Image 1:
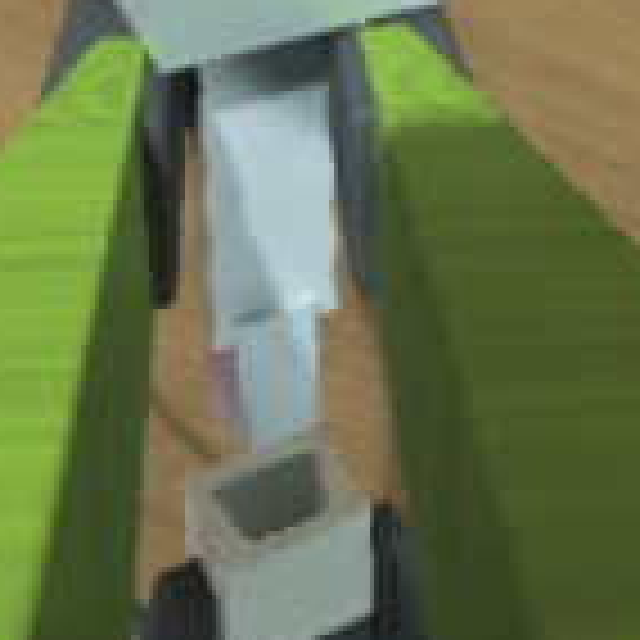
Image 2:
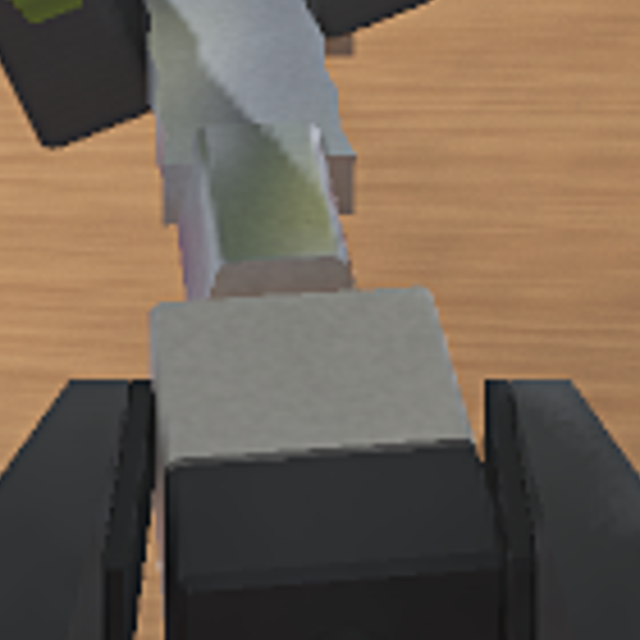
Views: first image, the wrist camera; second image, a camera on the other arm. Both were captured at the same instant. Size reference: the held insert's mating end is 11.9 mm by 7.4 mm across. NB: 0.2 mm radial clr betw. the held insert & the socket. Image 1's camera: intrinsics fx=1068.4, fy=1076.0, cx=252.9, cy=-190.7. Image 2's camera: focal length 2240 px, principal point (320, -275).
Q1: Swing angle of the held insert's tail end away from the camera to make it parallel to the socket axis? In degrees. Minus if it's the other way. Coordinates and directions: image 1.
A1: 0
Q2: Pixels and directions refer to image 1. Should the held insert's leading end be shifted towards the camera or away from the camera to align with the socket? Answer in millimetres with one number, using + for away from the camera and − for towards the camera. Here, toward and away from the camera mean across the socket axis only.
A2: -1.5
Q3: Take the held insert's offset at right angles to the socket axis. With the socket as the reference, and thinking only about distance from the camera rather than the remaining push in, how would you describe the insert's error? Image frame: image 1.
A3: Further from the camera than the target
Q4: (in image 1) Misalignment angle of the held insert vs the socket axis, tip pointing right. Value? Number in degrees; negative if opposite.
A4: 0
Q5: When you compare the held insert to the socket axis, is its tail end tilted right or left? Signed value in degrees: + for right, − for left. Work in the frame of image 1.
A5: 0
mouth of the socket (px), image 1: (275, 493)
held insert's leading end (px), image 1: (271, 413)
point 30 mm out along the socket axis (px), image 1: (265, 267)
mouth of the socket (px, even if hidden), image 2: (289, 378)
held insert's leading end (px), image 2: (281, 304)
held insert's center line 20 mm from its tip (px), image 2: (250, 141)
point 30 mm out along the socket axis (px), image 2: (242, 122)
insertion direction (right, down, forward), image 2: [0.13, 0.36, -0.92]
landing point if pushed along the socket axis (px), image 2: (298, 395)
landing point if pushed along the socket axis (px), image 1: (274, 480)
